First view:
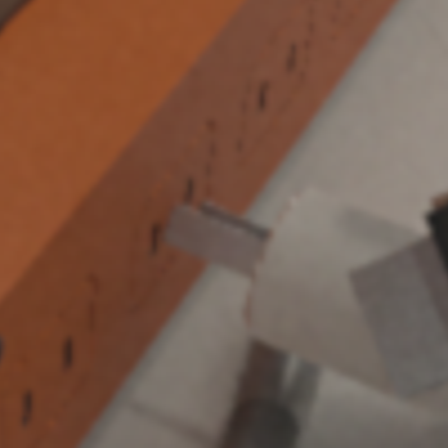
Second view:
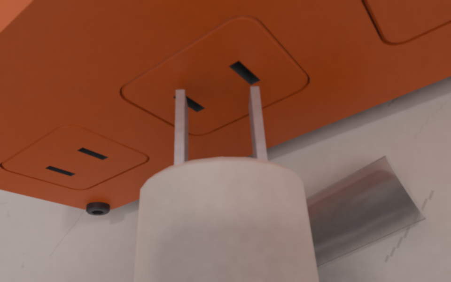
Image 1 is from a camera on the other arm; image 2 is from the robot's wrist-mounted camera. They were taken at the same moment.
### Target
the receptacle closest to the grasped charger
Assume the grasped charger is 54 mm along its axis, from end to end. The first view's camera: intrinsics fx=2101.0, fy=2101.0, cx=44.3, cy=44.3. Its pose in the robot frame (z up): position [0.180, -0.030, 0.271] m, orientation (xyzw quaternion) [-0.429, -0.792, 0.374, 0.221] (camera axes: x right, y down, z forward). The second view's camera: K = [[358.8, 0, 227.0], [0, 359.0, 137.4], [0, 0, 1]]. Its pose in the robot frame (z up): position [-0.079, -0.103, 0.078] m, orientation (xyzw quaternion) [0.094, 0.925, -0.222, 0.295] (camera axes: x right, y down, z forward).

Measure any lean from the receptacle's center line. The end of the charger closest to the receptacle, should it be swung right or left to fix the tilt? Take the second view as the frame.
It should be swung left.

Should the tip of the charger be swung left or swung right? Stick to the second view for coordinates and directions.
It should be swung left.

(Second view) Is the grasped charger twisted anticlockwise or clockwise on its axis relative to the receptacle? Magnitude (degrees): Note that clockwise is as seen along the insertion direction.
36 degrees clockwise

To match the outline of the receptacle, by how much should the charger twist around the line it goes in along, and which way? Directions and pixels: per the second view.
Anticlockwise, 36°.

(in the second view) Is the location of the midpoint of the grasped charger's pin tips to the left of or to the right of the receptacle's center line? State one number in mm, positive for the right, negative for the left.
0

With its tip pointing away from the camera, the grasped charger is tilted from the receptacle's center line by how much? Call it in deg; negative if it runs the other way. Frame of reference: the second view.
-1
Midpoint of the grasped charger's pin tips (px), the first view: x=182, y=220
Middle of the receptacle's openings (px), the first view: x=172, y=215
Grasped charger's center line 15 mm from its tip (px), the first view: x=264, y=254
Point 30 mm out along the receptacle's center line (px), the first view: x=341, y=282
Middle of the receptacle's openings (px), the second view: x=216, y=88
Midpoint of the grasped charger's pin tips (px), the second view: x=217, y=97
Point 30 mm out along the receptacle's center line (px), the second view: x=231, y=260
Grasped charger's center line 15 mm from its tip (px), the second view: x=221, y=174
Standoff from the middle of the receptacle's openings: 2 mm
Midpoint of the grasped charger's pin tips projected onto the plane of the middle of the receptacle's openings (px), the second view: x=217, y=89
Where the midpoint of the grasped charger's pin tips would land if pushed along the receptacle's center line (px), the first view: x=172, y=216
